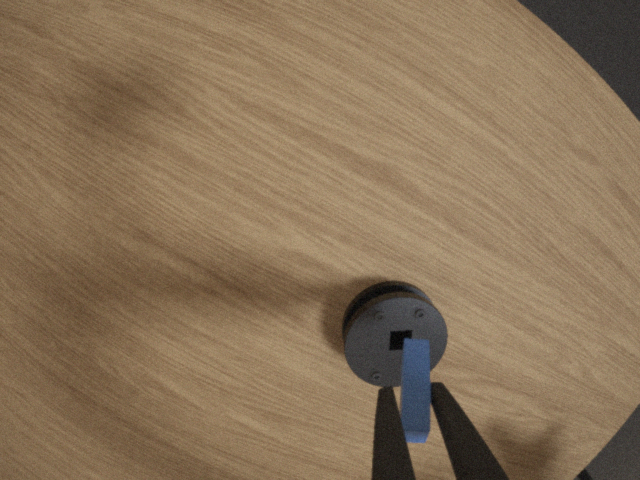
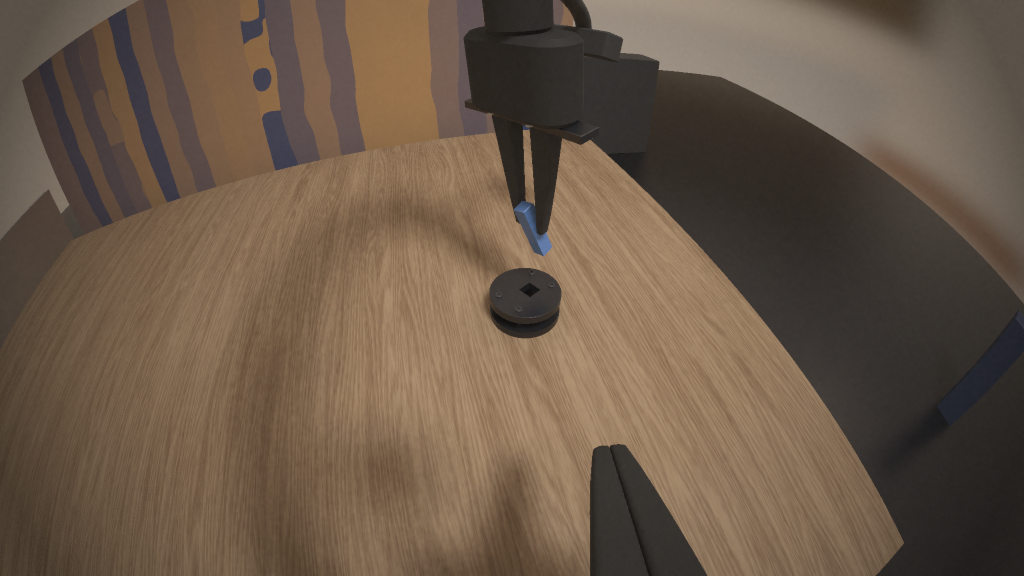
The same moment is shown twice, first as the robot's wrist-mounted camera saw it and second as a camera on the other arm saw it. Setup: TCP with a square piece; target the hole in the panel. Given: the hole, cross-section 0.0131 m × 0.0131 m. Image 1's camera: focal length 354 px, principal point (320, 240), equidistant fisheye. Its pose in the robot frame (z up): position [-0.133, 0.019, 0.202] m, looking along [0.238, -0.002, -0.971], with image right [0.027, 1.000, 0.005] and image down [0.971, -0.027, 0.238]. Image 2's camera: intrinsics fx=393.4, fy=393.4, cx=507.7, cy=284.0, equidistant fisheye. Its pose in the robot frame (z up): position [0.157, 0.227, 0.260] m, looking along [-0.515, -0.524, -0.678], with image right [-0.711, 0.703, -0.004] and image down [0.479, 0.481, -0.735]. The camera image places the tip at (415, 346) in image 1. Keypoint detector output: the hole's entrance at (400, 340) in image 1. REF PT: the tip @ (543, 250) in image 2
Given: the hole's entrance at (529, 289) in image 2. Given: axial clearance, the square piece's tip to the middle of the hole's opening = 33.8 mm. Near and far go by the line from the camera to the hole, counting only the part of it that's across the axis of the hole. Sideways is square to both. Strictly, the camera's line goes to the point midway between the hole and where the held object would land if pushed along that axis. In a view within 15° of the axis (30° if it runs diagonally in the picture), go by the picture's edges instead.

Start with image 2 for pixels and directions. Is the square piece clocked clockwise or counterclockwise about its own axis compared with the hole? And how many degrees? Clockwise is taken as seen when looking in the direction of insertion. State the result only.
0°

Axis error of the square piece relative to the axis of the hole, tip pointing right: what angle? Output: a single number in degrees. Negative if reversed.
+21

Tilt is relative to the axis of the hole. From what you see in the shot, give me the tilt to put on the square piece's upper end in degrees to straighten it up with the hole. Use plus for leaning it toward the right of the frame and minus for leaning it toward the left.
21°

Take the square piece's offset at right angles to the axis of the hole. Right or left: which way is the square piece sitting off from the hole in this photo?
right

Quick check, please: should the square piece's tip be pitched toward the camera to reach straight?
Yes

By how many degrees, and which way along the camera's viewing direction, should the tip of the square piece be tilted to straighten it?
7° toward the camera

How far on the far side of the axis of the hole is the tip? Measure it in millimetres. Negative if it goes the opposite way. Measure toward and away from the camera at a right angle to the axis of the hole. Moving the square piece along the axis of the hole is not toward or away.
+13.0

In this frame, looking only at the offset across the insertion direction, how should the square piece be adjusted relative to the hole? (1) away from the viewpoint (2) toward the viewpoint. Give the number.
2

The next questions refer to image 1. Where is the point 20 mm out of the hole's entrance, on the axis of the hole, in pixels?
(408, 358)

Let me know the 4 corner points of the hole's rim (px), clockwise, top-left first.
(390, 331), (412, 329), (410, 349), (388, 350)

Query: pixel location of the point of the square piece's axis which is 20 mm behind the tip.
(415, 380)

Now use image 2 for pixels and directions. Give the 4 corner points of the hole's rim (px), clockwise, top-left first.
(518, 289), (529, 282), (540, 289), (530, 297)

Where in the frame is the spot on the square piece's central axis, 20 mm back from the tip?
(535, 232)

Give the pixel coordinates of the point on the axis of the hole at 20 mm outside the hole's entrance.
(530, 272)

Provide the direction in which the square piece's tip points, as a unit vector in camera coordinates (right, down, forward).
[0.37, 0.63, 0.68]

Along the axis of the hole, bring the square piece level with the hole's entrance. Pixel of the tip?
(541, 280)

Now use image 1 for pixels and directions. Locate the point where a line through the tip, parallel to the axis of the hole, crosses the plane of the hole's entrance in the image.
(400, 315)

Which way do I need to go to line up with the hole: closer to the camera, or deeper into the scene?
Deeper into the scene.
